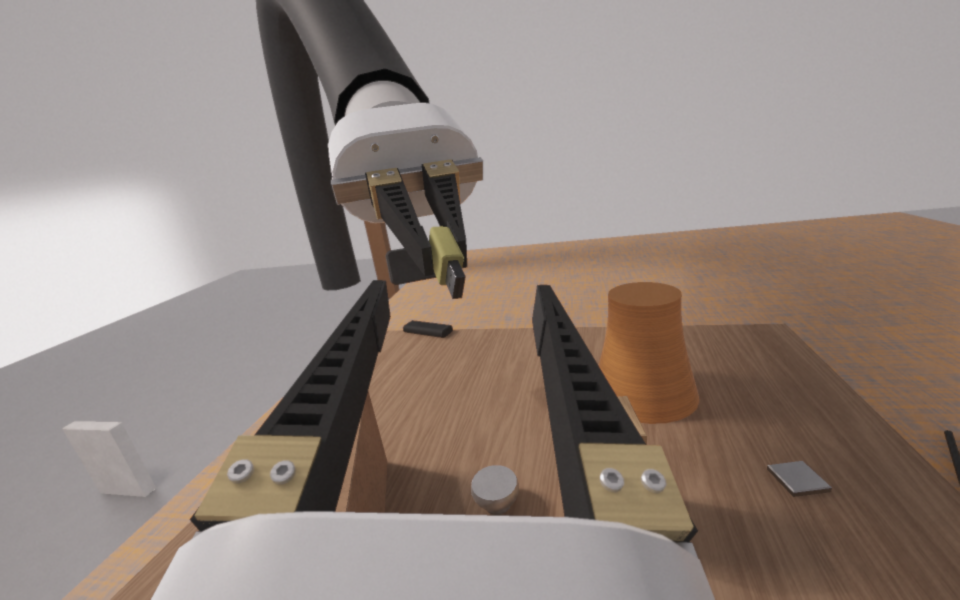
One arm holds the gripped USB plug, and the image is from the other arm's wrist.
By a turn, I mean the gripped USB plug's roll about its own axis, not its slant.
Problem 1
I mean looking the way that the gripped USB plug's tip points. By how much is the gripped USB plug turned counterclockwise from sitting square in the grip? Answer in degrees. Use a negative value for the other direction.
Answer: 10
